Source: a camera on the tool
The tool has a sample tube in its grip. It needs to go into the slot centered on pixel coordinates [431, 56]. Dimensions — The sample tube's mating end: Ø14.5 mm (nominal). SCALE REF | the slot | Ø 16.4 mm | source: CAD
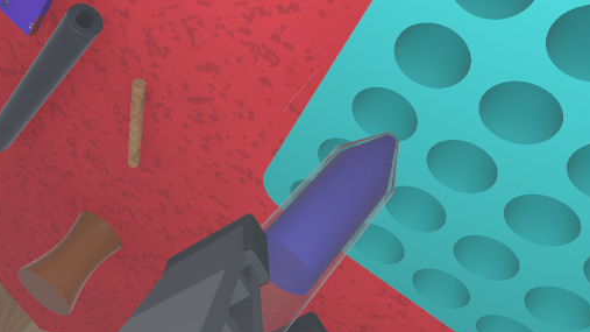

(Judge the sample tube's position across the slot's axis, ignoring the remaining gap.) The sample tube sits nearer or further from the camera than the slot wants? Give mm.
Further, 14 mm.

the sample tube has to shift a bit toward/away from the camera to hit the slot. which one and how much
toward, 14 mm

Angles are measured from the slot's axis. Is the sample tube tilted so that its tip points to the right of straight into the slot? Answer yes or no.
yes

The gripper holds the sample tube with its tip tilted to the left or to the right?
The tip is tilted to the right.

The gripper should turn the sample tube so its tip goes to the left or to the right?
So the tip goes to the left.
